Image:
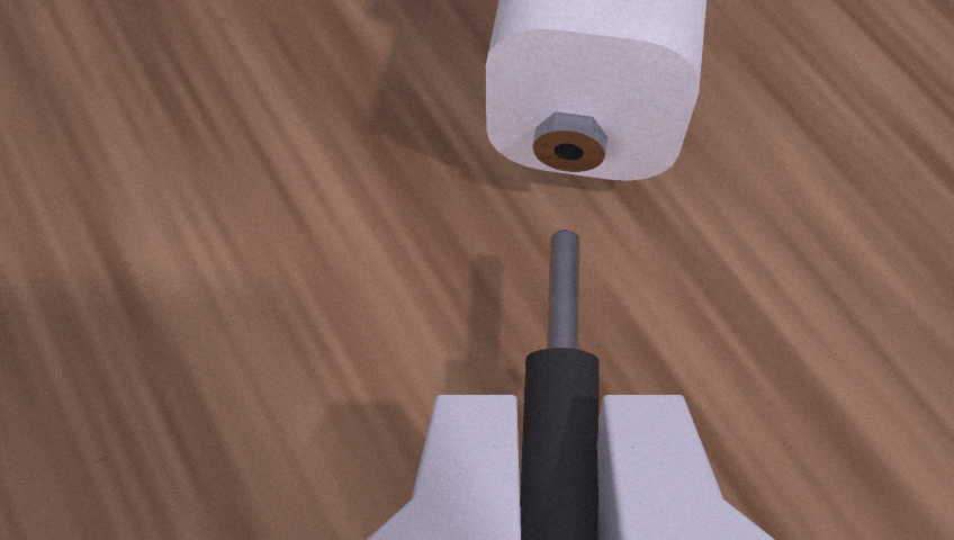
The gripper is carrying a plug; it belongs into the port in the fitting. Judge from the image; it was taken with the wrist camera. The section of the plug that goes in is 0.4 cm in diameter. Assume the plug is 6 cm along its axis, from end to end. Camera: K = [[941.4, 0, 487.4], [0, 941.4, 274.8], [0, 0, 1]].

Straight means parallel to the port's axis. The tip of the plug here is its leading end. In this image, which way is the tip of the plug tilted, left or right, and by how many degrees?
Left, 6 degrees
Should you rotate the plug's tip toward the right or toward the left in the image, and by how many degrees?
Toward the right, 6°
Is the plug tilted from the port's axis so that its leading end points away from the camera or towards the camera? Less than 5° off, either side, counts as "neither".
neither
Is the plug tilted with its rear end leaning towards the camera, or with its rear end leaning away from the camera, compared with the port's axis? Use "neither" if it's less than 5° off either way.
neither
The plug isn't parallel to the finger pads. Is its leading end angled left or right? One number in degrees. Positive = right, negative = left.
3
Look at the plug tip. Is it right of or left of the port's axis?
Right
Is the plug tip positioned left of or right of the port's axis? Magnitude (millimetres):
Right, 1.2 mm
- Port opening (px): (568,151)
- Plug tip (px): (565,234)
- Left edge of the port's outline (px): (553,149)
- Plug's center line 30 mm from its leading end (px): (560,453)
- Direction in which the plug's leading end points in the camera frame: [0.06, -0.91, 0.42]
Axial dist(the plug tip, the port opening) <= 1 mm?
No
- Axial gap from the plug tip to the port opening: 13.5 mm
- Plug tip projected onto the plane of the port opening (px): (577,151)
